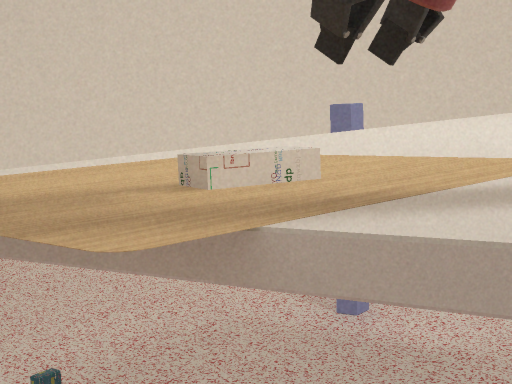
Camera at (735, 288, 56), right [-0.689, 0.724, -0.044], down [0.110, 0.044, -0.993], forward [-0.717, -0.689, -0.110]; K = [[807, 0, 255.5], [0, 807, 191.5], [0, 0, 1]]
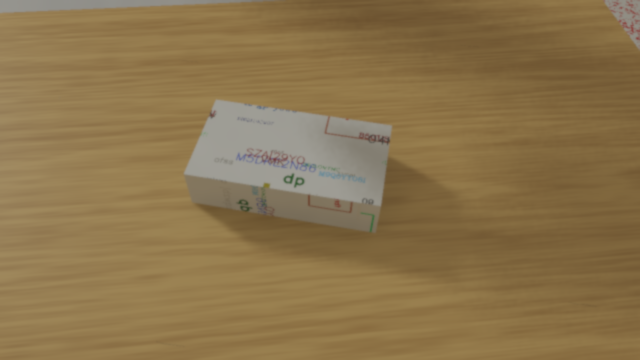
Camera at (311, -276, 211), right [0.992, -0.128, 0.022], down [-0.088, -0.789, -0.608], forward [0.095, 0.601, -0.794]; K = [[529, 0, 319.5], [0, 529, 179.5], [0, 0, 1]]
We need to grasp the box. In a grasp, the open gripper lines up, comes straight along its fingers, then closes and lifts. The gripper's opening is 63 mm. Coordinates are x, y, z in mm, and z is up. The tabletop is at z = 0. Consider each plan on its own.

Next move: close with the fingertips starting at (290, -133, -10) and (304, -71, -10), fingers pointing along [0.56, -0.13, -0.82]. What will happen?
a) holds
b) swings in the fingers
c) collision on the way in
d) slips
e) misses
c

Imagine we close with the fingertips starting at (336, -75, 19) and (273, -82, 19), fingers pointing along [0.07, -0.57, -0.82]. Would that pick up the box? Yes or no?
No

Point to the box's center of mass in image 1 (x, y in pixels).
(249, 166)

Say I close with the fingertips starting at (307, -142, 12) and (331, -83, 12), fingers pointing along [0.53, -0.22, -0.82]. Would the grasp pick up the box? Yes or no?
Yes

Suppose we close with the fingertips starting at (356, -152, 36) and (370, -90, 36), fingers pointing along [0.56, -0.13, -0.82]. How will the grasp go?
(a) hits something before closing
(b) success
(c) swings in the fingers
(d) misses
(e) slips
d

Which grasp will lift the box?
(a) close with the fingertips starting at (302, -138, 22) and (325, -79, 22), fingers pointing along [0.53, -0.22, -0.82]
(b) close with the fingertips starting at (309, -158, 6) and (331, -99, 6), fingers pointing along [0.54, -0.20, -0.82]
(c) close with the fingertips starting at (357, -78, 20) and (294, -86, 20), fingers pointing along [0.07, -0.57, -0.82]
(a)

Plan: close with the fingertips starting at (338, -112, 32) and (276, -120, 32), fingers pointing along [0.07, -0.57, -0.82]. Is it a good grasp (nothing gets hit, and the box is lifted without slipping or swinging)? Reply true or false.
false
